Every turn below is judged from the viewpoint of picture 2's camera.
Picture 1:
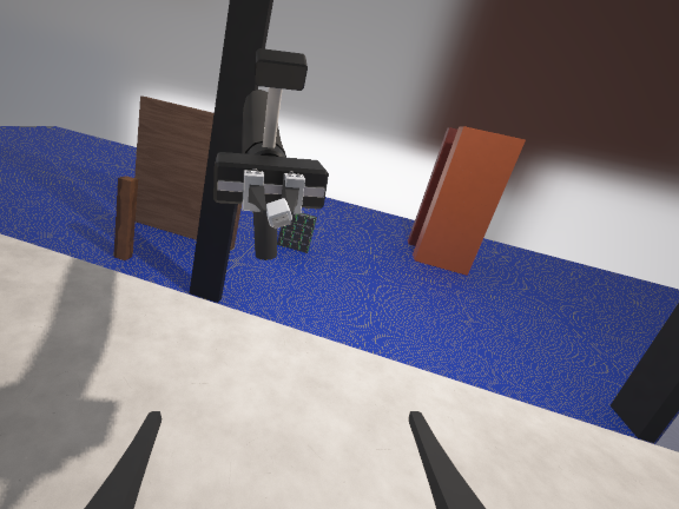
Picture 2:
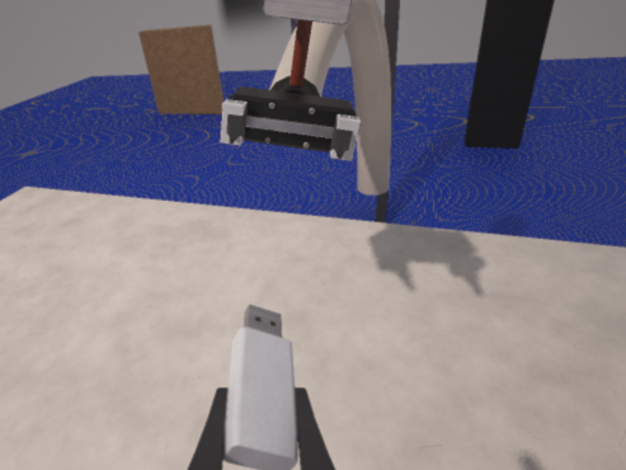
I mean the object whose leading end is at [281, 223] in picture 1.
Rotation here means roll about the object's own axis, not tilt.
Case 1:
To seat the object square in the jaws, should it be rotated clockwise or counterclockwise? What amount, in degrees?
22.7 degrees counterclockwise

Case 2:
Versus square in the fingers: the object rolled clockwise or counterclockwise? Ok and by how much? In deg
22.7 degrees clockwise
